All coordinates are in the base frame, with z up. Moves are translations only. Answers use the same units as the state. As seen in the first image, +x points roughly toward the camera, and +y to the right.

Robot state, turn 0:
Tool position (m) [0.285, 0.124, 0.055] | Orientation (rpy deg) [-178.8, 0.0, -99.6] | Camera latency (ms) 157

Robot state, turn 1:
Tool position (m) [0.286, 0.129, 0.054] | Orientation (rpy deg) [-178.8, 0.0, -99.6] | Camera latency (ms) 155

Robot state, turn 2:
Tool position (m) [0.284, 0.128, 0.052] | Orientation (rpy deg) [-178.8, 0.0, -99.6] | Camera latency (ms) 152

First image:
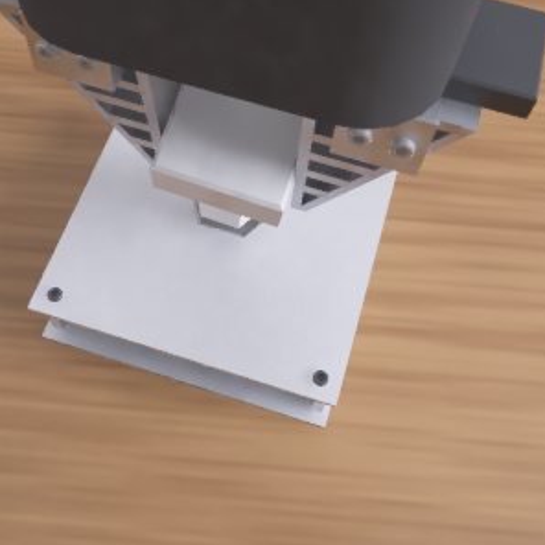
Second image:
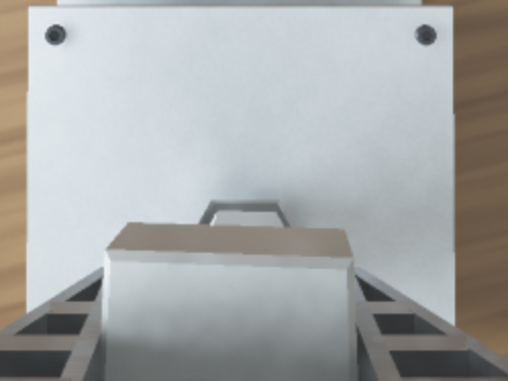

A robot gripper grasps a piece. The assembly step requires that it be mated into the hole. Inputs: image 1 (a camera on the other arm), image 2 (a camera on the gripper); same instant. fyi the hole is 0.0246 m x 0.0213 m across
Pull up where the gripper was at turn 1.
[0.286, 0.129, 0.054]
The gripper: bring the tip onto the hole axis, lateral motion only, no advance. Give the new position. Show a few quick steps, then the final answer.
Now at [0.284, 0.128, 0.052]
Move by [-0.003, 0.000, 0.000]
x: 0.284 - 0.003 = 0.281
y: 0.128 + 0.000 = 0.128
z: 0.052 + 0.000 = 0.052
Answer: [0.281, 0.128, 0.052]
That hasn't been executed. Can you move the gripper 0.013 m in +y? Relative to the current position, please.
[0.000, 0.013, 0.000]
